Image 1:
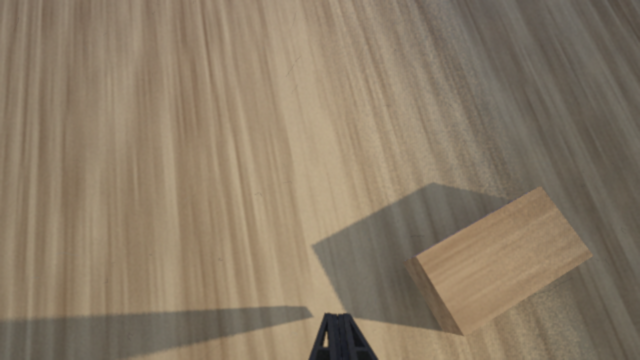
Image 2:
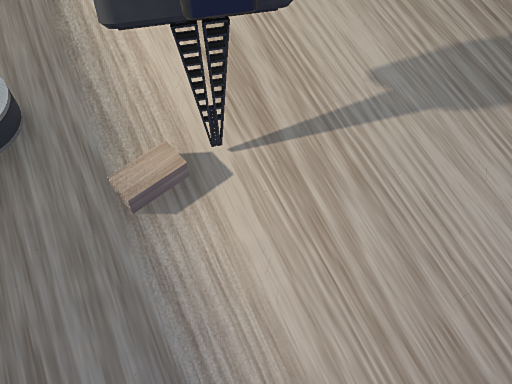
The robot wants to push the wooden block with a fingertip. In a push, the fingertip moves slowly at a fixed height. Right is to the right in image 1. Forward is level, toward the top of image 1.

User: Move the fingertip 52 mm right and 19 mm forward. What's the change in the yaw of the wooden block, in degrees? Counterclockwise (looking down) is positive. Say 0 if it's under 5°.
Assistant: 0

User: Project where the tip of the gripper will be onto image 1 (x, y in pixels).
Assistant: [464, 269]

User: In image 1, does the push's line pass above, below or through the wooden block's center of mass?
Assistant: Through it

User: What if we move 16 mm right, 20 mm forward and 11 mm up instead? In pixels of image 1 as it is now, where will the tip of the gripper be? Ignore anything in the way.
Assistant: [379, 261]
